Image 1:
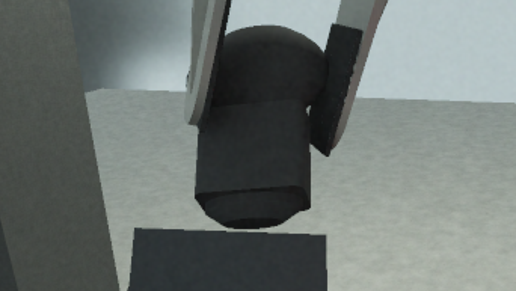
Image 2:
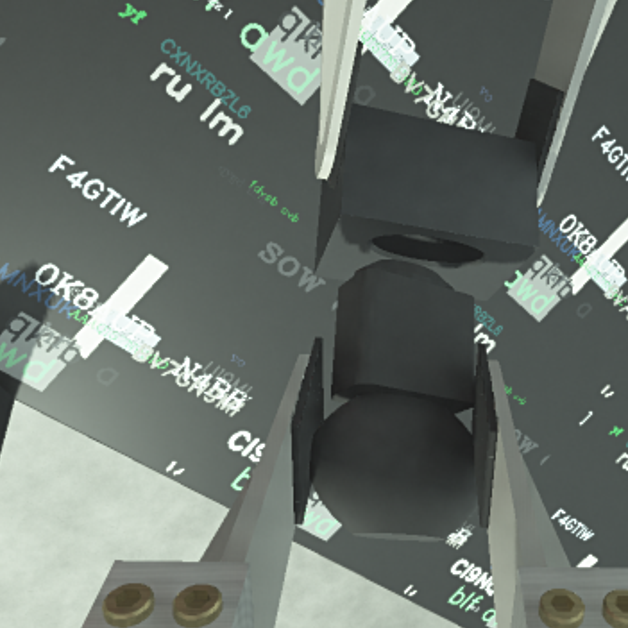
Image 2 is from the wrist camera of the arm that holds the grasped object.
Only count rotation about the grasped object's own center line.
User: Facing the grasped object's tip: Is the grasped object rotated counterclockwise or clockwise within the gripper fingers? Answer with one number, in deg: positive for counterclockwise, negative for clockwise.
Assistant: 30.1
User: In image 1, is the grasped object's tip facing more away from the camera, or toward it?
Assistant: toward
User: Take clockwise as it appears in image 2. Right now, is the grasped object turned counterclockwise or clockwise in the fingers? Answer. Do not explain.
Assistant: clockwise
